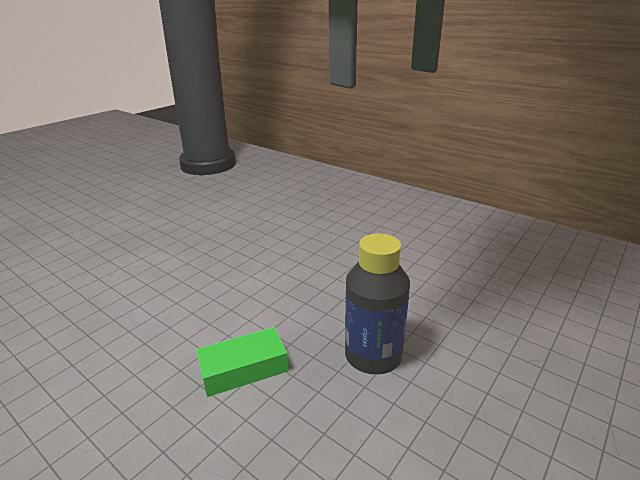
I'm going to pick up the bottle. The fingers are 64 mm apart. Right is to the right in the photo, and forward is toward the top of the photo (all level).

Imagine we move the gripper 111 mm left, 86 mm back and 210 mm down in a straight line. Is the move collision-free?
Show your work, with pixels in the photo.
Path of the gripper's tip: (385, 78) to (218, 436)
Height above the table: 205 mm to -5 mm
After 247 mm, a finger hits the table at (177, 470).
Answer: No.
